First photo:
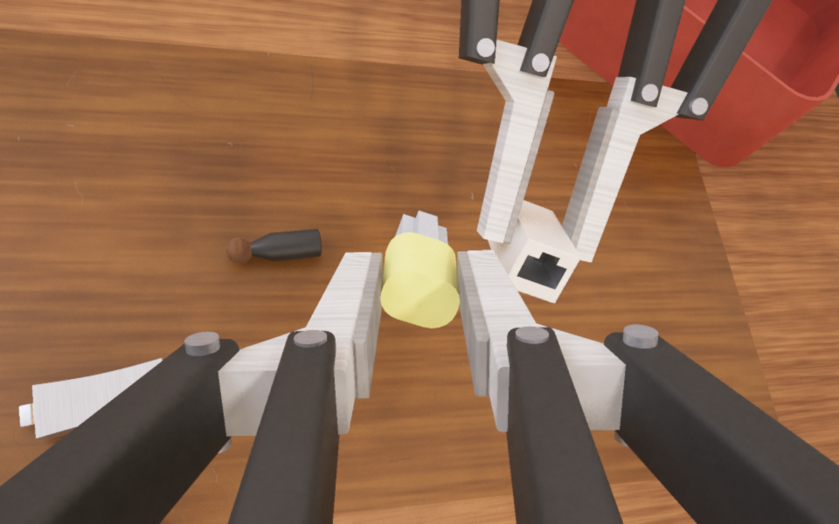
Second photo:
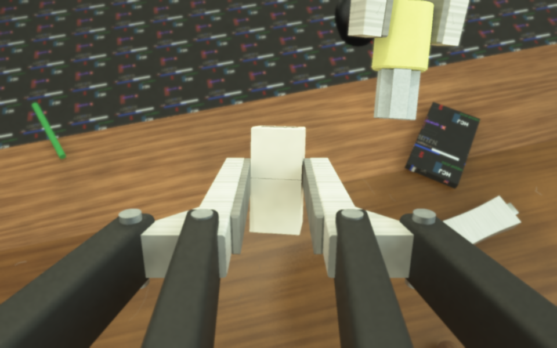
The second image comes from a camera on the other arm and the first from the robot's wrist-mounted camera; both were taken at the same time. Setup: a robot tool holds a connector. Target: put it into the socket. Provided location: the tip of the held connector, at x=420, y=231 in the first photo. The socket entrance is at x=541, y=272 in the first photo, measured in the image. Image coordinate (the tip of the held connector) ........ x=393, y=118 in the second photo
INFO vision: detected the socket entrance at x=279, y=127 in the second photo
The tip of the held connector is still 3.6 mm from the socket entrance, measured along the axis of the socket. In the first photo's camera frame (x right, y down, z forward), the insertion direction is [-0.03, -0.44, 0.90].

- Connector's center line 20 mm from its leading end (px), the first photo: x=420, y=267
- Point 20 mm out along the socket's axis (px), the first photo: x=559, y=311
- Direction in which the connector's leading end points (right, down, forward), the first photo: [0.01, -0.43, 0.90]
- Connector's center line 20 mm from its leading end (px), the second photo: x=400, y=54
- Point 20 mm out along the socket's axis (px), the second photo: x=281, y=64
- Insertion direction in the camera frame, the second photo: [-0.02, 0.99, 0.13]
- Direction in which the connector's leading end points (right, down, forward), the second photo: [-0.06, 0.99, 0.12]
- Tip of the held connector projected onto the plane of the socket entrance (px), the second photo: x=393, y=130
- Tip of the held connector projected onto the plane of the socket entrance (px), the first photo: x=420, y=226
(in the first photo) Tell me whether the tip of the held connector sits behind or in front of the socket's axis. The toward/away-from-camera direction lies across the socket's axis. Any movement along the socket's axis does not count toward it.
In front
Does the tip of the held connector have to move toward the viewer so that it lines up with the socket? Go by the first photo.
No
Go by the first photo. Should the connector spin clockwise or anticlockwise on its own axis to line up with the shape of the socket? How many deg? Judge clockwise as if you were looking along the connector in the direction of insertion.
3° clockwise
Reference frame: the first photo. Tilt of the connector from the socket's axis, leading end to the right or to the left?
Right
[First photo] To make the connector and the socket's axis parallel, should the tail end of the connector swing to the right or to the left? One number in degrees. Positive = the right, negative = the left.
2
